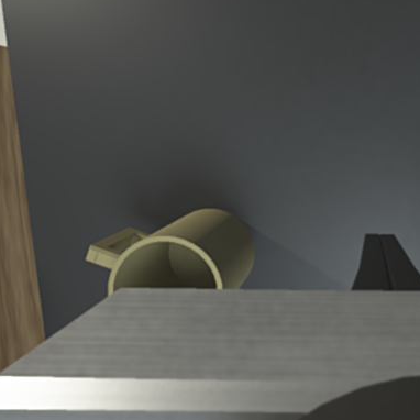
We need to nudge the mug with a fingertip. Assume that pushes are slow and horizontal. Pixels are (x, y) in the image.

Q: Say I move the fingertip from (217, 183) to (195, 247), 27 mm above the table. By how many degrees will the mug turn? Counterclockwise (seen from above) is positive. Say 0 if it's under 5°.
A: 0
